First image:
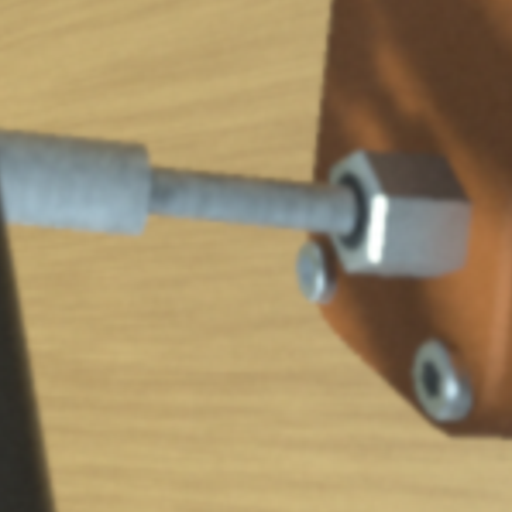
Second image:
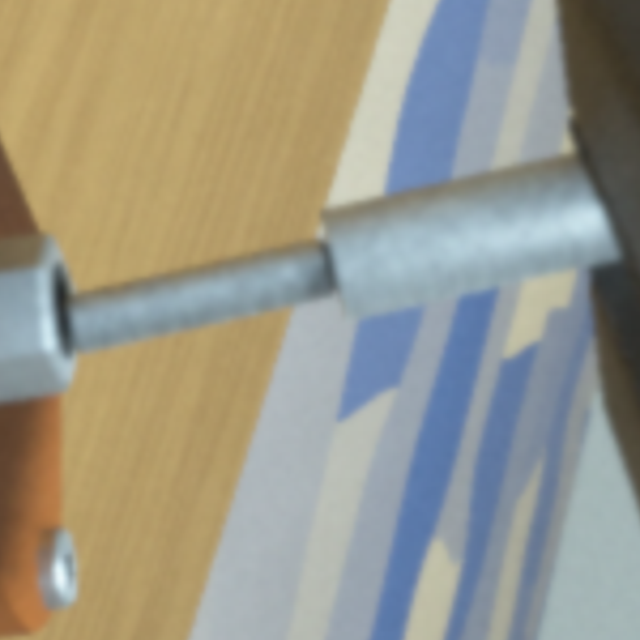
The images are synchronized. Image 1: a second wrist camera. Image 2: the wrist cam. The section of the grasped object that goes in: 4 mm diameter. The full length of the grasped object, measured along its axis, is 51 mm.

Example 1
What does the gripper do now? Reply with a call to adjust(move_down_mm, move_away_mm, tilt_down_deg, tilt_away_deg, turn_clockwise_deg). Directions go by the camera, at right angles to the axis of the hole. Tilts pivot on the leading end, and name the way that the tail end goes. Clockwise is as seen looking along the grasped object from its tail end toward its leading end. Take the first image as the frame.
adjust(0.0, 1.1, 2, -5, 0)
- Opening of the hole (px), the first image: (350, 210)
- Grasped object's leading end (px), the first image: (353, 210)
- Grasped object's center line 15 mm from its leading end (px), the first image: (175, 192)
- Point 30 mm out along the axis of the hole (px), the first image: (2, 190)
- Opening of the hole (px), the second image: (62, 310)
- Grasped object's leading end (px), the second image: (68, 326)
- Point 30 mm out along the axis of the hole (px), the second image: (511, 244)
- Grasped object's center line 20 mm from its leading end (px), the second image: (362, 258)
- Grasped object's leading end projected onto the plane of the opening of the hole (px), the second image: (63, 326)
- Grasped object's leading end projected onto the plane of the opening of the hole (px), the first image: (356, 211)
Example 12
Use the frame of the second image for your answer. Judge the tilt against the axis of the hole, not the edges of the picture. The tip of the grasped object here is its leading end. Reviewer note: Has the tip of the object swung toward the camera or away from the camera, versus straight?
The tip has swung 4° toward the camera.
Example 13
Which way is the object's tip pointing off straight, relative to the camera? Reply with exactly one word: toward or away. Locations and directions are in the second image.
toward
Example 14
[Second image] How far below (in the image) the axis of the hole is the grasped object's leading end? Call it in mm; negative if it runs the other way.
1
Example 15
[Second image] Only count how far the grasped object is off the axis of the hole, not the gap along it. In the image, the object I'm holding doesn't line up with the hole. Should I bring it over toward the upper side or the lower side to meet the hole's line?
upper
